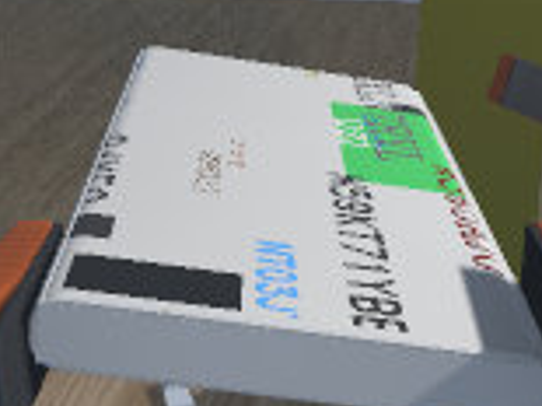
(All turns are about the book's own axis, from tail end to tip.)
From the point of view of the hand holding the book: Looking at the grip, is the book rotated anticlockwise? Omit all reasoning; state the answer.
no
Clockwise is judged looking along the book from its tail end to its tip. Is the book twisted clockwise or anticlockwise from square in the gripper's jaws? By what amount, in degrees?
clockwise, 9 degrees
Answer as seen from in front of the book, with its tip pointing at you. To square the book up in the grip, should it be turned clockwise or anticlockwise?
clockwise
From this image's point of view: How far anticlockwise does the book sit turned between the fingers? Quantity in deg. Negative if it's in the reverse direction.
-9
